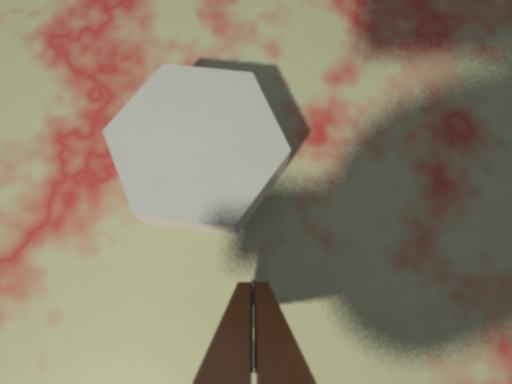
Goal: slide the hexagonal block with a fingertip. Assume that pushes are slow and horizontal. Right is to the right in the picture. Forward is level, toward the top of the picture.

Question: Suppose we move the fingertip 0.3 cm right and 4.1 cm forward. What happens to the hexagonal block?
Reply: It slides, and turns counterclockwise by about 15° (seen from above).
